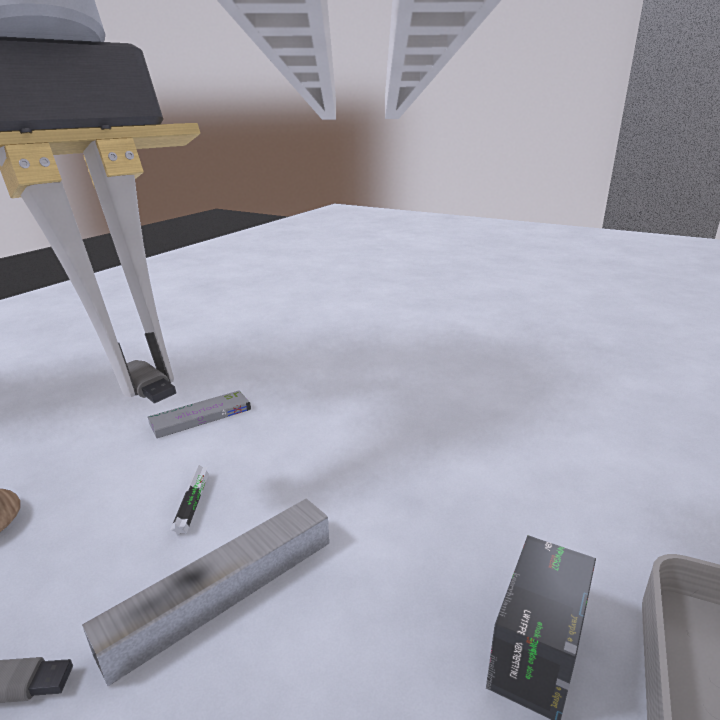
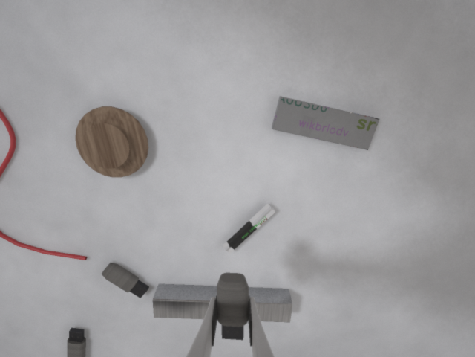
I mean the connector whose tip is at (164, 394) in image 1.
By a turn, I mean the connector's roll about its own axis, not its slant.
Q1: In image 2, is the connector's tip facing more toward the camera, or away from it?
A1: away
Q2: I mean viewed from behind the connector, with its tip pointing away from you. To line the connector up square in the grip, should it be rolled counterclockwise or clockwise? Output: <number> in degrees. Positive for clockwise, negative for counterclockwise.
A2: -4
